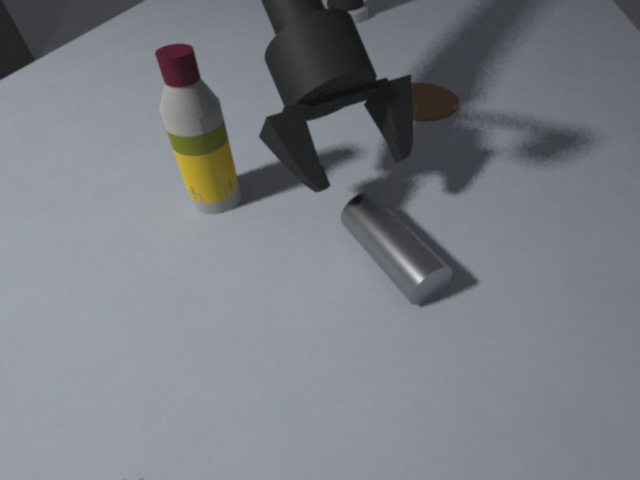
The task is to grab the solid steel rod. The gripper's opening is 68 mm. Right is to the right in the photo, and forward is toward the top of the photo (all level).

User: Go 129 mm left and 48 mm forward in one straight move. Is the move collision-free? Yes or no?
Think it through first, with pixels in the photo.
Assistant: Path of the gripper's tip: (364, 174) to (218, 144)
Height above the table: 61 mm to 61 mm
After 40 mm, a finger hits the bottle at (216, 129).
Answer: No
